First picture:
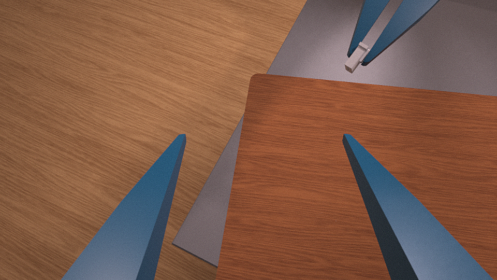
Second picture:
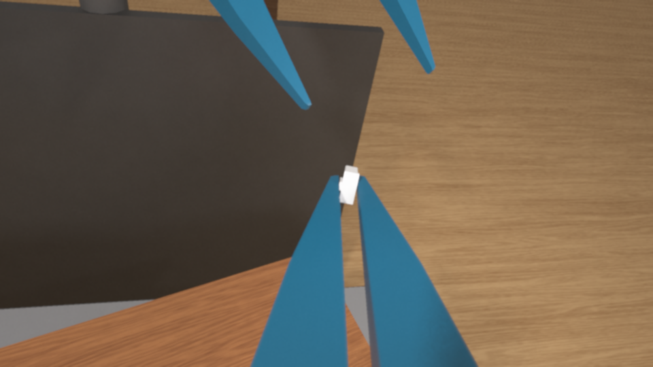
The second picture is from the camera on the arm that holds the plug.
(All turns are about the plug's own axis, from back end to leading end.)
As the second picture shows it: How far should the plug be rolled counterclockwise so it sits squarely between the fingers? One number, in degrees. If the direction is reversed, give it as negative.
11
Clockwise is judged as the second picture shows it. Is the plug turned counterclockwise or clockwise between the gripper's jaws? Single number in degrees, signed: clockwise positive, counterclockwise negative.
11
